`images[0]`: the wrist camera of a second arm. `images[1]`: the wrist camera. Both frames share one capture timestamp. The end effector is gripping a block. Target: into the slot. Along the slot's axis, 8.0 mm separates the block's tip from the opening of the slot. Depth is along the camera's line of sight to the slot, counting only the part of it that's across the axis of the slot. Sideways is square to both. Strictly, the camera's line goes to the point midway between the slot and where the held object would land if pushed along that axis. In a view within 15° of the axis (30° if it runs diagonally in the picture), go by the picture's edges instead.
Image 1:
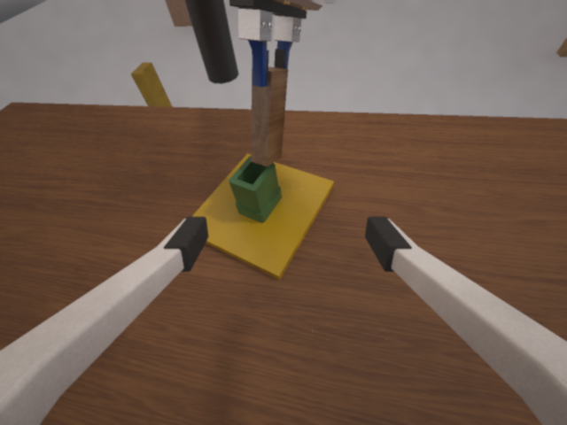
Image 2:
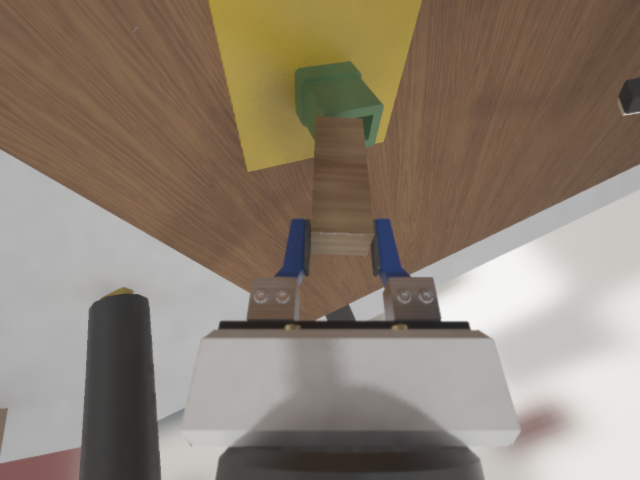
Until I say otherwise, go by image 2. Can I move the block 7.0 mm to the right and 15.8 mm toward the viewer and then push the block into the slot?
No. That move goes the wrong way. Swing the block's rear end 19° to the right and 11° away from the viewer, pivoting on its leading end. Move the block 7.0 mm to the right and 15.8 mm away from the viewer. Then push it straight in.
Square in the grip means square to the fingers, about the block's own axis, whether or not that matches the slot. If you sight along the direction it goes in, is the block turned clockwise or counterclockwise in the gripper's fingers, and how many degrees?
Clockwise, 4 degrees
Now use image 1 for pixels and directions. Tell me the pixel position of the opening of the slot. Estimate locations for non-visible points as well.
(252, 172)
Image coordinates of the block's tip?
(266, 159)
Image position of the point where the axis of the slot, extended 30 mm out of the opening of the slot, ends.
(245, 148)
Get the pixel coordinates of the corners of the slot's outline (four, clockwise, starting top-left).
(251, 160), (267, 166), (252, 184), (236, 178)
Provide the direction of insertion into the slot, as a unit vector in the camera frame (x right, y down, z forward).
[0.09, 0.59, 0.80]
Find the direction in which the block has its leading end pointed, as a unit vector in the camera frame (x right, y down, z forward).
[-0.08, 0.83, 0.56]
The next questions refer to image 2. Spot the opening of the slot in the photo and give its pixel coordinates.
(352, 131)
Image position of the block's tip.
(337, 130)
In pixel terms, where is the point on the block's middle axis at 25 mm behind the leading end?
(338, 160)
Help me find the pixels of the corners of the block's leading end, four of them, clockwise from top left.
(315, 115), (362, 118), (357, 144), (314, 142)
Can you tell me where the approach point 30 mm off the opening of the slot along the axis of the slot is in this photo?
(372, 161)
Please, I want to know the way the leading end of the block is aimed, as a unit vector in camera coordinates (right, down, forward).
[0.00, -0.84, 0.54]
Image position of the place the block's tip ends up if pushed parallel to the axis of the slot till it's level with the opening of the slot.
(332, 122)
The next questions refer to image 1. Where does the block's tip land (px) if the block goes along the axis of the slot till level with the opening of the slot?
(267, 165)
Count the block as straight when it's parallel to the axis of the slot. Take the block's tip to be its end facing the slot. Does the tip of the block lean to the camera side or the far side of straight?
It leans to the camera side, by 18°.
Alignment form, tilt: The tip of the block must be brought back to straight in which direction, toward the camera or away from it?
The tip must be brought back 18° away from the camera.
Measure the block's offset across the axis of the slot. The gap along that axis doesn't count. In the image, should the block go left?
Yes
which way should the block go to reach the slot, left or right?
left
